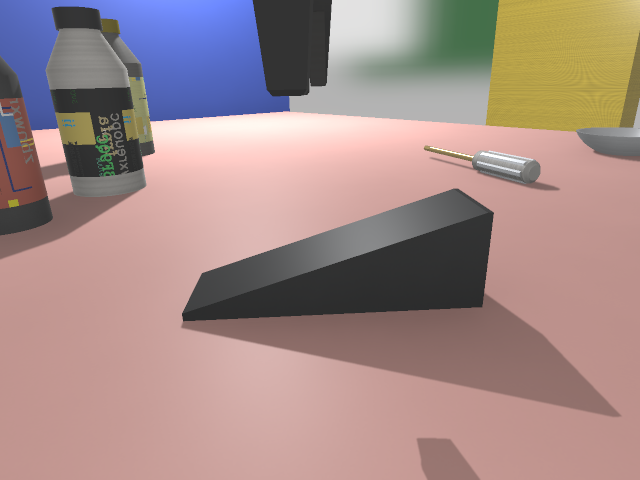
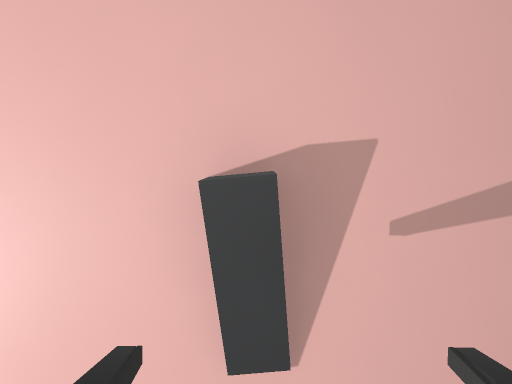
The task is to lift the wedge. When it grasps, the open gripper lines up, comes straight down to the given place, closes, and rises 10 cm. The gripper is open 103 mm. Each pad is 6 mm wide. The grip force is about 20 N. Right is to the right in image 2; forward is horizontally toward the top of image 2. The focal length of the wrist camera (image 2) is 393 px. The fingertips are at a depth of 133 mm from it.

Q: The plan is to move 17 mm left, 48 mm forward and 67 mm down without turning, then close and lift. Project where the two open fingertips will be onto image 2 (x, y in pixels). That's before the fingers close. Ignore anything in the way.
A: (144, 194) and (351, 195)

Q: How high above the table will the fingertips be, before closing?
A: 8 mm

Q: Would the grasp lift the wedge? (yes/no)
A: yes

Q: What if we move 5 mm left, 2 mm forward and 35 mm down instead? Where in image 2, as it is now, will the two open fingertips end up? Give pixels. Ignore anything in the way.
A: (155, 309) and (396, 310)

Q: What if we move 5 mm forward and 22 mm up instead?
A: (120, 374) and (484, 375)

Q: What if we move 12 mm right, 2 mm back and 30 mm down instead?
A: (193, 322) and (442, 323)
